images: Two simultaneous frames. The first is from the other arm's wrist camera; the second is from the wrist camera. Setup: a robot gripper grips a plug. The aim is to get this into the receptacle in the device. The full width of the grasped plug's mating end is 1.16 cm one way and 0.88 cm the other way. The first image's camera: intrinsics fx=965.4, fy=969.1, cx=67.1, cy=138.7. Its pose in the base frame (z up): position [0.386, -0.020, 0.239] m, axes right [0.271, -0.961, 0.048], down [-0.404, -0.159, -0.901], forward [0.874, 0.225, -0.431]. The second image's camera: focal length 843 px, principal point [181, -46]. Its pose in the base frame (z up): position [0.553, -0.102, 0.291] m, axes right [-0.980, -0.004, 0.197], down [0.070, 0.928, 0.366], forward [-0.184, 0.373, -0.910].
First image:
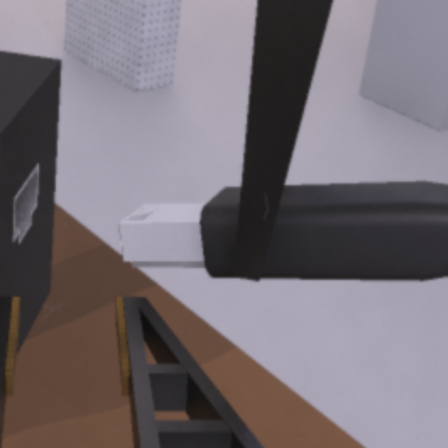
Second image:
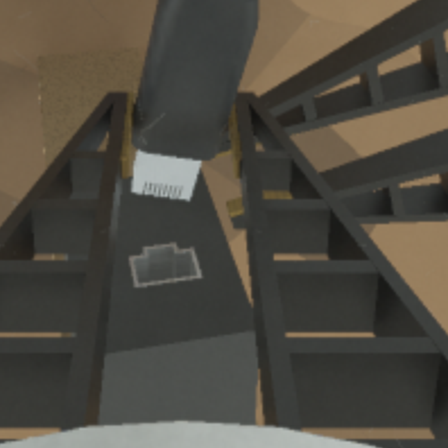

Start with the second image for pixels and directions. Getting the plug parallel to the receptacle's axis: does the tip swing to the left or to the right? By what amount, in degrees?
10 deg right
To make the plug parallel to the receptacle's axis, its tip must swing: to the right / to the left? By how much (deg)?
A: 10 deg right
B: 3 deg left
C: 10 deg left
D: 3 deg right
A
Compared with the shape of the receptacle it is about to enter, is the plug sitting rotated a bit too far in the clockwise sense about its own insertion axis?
Yes
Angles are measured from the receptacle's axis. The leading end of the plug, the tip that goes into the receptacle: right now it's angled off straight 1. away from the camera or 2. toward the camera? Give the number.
1
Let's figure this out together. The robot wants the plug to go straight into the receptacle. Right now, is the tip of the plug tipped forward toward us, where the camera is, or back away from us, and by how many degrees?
Back away from us, 15 degrees.
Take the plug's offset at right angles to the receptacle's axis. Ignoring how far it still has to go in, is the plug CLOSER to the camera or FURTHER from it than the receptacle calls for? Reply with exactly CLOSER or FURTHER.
FURTHER
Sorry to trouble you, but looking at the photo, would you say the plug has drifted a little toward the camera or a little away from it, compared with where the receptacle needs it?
away
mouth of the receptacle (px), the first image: [26, 201]
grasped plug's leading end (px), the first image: [132, 232]
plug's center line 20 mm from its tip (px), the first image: [245, 231]
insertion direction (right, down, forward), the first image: [-0.96, -0.16, 0.22]
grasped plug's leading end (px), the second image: [161, 183]
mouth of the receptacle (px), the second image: [164, 267]
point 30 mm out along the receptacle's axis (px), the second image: [164, 145]
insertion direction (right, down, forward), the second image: [0.00, 0.93, 0.37]
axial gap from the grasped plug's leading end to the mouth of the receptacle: 19 mm
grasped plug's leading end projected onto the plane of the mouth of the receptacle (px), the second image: [161, 259]
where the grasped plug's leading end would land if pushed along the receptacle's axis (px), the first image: [26, 212]
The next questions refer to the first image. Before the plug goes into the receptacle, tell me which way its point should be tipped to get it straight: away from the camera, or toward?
Toward
